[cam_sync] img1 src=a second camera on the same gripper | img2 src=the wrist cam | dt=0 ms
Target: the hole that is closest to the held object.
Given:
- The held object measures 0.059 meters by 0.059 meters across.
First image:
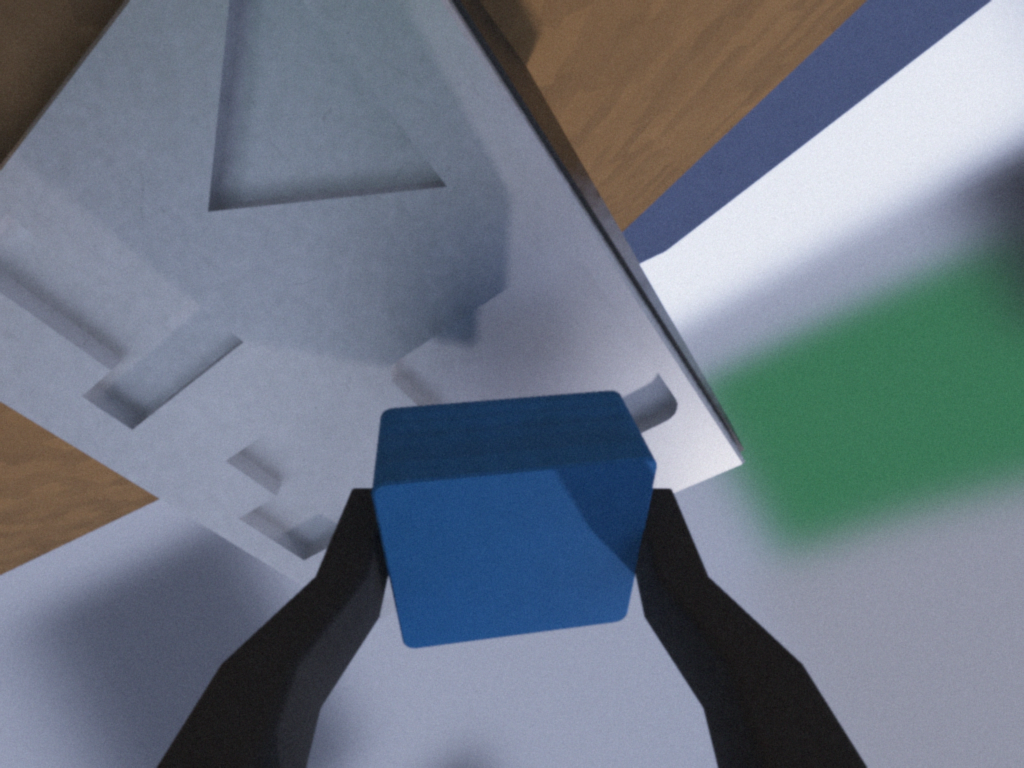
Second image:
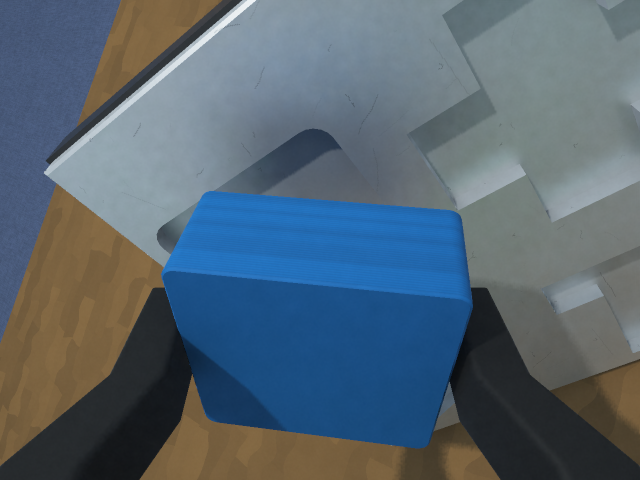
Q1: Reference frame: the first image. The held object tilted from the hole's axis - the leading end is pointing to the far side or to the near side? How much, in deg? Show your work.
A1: If it were straight, the held object would be seen about 47° from end-on
It's seen about 45° from end-on
Its tail end leans 47 - 45 = 2° to the near side, so its leading end points to the far side
So: Far side, 2°
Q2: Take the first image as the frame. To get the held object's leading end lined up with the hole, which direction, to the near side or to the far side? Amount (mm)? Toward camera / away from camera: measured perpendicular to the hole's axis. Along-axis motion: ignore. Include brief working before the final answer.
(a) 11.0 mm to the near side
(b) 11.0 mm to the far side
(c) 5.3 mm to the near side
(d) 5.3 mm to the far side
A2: The first image: leading end at [504, 486], hole at [537, 392]
The second image: leading end at [327, 289], hole at [296, 252]
Let g be the gap along the axis, d the offset away from the first image's camera, and s the offset to the right in the first image
s ≈ -9.4 mm
In the first image it looks 25.0 mm out along the axis: 0.61 g + 0.79 d + 0.04 s = 25.0
In the second image it looks 9.2 mm out along the axis: 0.66 g - 0.75 d + 0.06 s = 9.2
Solving: g = 27.3 mm, d = 11.0 mm
So: a
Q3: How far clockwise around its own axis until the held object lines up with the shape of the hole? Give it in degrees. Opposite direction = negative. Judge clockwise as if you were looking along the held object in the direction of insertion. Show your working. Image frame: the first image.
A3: Across its leading end, its midline runs from [394, 497] to [610, 475]
Matched to the hole, that would run from [422, 538] to [596, 428]
So it's rolled about 36° clockwise
So: -36
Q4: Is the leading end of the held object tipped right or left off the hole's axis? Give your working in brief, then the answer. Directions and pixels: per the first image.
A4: Leading end at [504, 486]
20 mm back along its center line: [515, 545]
If it were straight, that would be at [503, 548]
The difference has a component of 12.1 px right
At about 4.16 px/mm, that's 12.1 / 4.16 = 2.9 mm
Its tail end leans asin(2.9 / 20) = 8° that way, so its leading end points left
So: Left
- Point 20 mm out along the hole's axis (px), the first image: [539, 437]
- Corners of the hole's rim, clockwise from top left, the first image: [381, 371], [571, 246], [685, 412], [512, 495]
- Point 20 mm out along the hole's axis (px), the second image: [294, 298]
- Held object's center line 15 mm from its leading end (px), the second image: [319, 335]
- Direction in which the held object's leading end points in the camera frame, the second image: [0.13, -0.66, 0.74]
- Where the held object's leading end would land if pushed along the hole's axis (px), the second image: [325, 224]
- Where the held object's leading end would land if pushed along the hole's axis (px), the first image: [506, 420]
